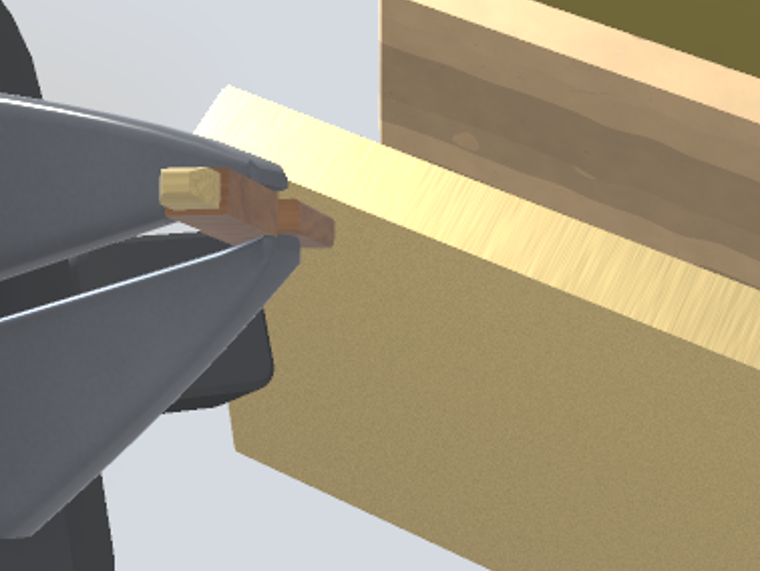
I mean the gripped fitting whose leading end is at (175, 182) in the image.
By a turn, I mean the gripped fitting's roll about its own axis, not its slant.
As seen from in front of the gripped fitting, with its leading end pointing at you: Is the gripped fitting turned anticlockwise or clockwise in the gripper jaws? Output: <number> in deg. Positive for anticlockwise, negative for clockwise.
-12
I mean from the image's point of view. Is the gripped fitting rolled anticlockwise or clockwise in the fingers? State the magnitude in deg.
clockwise, 12°
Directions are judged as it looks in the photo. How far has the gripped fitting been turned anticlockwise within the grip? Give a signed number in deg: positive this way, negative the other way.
-12
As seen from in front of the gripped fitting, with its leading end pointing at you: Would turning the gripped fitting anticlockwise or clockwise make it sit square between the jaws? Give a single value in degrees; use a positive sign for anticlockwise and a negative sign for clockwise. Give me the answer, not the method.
12
